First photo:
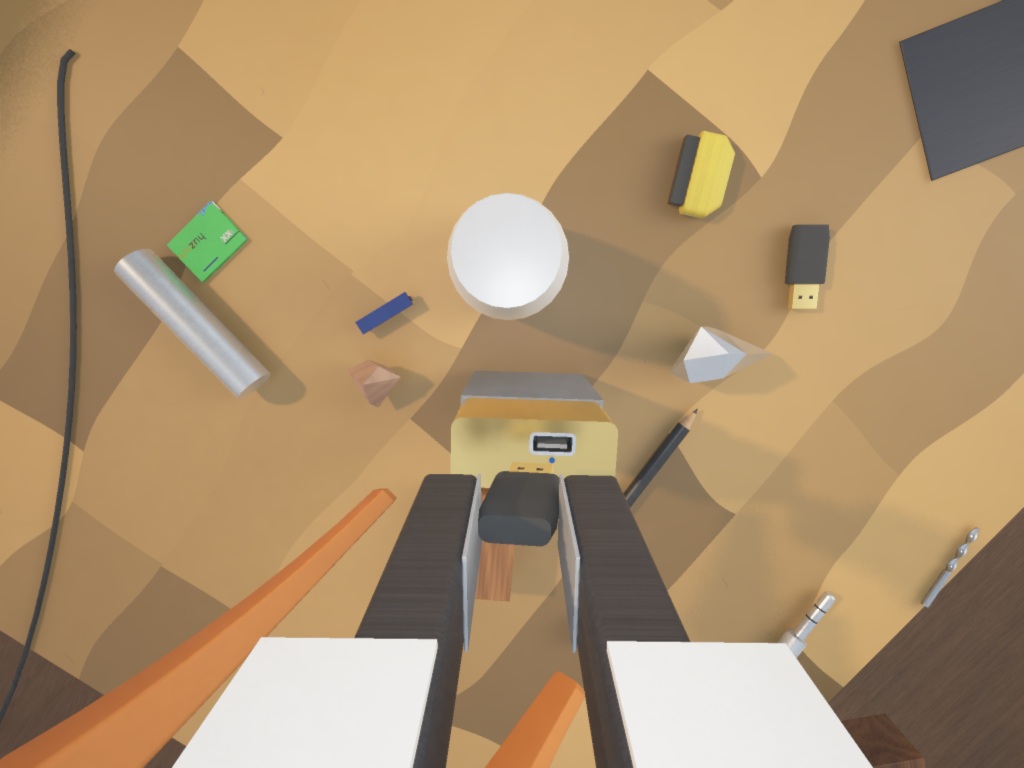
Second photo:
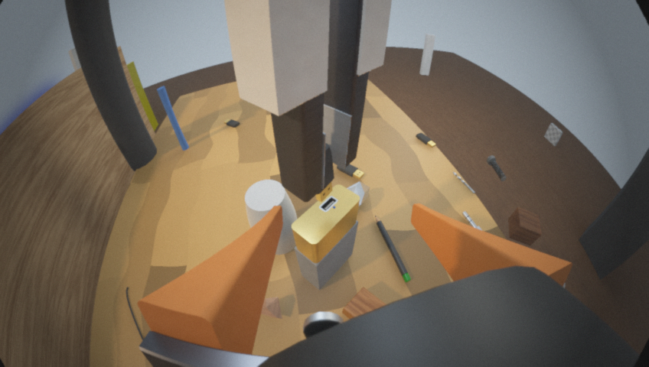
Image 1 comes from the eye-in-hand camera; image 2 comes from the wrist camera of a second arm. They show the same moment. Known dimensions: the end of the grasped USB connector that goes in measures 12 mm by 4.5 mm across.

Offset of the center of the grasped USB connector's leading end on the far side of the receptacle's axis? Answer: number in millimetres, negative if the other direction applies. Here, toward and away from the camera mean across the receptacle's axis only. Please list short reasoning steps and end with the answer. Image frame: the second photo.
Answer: The second photo: tip at (324, 194), receptacle at (328, 203)
The first photo: tip at (532, 469), receptacle at (552, 444)
Let g be the gap along the axis, d the offset away from the second photo's camera, and s the offset to the right in the second photo
s ≈ -2.7 mm
In the second photo it looks 5.9 mm out along the axis: 0.62 g + 0.78 d + 0.01 s = 5.9
In the first photo it looks -7.5 mm across the axis (right is positive): 0.9 d + 0.43 s = -7.5
Solving: g = 18.4 mm, d = -7.0 mm
Final answer: -7.0

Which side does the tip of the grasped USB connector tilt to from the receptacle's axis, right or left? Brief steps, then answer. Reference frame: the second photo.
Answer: Tip at (324, 194)
10 mm back along its center line: (323, 185)
If it were straight, that would be at (324, 184)
The difference has a component of 1.3 px left
At about 1.59 px/mm, that's 1.3 / 1.59 = 0.8 mm
Its back end leans asin(0.8 / 10) = 5° that way, so its tip points right
Final answer: right

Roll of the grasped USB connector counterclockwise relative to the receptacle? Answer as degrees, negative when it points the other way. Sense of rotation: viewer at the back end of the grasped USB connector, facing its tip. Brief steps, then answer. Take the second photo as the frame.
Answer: Across its tip, its midline runs from (318, 201) to (330, 188)
Matched to the receptacle, that would run from (318, 201) to (330, 189)
So it's rolled about 2° counterclockwise
Final answer: 2
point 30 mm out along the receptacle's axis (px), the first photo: (560, 476)
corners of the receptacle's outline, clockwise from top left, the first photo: (533, 435), (572, 436), (571, 452), (532, 451)
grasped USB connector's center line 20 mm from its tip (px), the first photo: (524, 495)
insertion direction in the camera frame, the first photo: [0.01, -0.17, 0.99]
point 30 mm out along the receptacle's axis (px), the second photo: (328, 175)
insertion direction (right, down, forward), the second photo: [0.03, 0.69, 0.72]
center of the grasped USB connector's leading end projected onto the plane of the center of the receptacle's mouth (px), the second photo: (325, 211)
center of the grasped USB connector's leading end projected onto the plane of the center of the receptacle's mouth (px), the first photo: (530, 450)

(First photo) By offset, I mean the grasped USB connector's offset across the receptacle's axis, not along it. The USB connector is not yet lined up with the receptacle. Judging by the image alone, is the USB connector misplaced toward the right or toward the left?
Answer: Toward the left

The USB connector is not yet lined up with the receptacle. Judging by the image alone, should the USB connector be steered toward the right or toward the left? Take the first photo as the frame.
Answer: Toward the right
